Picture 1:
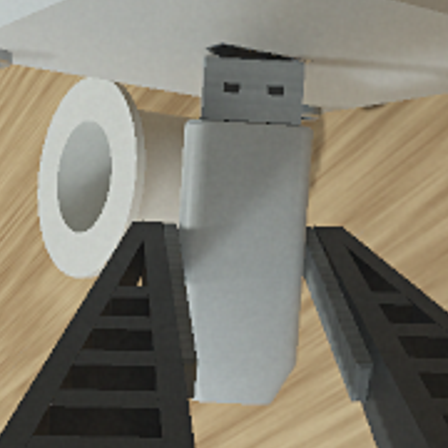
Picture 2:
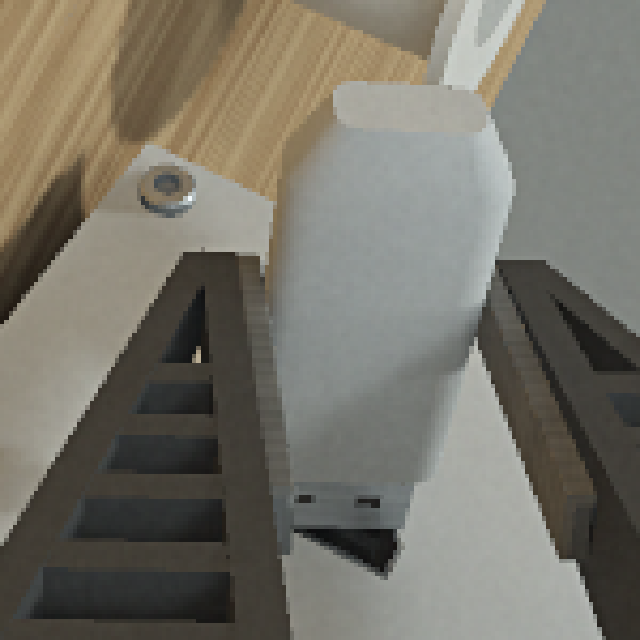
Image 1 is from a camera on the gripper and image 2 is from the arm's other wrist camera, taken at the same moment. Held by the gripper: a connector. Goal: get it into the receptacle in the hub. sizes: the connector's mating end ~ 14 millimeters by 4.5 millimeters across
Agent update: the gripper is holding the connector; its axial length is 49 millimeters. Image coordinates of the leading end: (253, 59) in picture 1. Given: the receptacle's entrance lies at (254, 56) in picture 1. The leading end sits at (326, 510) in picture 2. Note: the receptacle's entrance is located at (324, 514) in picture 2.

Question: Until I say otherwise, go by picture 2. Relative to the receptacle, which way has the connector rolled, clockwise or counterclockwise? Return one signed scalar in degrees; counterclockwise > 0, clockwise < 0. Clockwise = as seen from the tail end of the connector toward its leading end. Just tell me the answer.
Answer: 29
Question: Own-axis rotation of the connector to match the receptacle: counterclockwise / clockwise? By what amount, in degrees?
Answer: clockwise, 29°
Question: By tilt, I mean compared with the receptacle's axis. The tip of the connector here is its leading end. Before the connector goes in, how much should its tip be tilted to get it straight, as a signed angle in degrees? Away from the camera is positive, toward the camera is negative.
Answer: +7°
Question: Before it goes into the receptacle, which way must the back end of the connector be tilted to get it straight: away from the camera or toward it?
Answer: The back end must be tilted 7° toward the camera.
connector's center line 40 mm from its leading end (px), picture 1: (234, 339)
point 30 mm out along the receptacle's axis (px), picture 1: (243, 268)
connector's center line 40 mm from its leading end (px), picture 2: (392, 193)
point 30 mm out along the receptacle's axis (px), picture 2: (377, 327)
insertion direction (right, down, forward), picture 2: [-0.08, 0.62, 0.78]
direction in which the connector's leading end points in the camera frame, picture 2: [-0.08, 0.72, 0.69]
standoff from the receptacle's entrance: 0.04 cm
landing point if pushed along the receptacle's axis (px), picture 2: (326, 512)
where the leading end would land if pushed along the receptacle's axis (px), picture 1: (253, 56)
